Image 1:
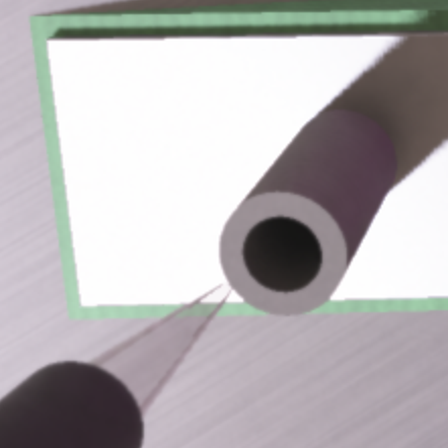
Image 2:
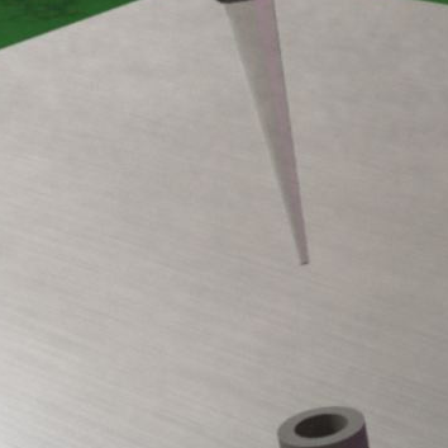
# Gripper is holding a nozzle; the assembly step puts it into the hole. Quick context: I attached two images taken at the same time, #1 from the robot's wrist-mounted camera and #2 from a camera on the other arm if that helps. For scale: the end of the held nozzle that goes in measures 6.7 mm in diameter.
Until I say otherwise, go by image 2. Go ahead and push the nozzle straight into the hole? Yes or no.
No. Swing the nozzle's back end 2 degrees right and 5 degrees toward the camera, pivoting on its leading end. Shift the nozzle 2 mm left and 2 mm toward the camera. Then slide it straight in.
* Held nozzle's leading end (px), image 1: [224, 289]
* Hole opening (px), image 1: [282, 254]
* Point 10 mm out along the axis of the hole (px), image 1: [265, 280]
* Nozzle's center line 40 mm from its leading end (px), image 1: [68, 432]
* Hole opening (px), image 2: [320, 425]
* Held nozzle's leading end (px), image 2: [304, 263]
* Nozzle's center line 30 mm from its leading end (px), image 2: [259, 49]
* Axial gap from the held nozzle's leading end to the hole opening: 23 mm
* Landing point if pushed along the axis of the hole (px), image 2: [331, 416]
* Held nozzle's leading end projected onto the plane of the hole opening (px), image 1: [268, 228]
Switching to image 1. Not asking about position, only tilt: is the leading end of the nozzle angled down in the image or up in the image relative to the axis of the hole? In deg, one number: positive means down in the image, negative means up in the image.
0
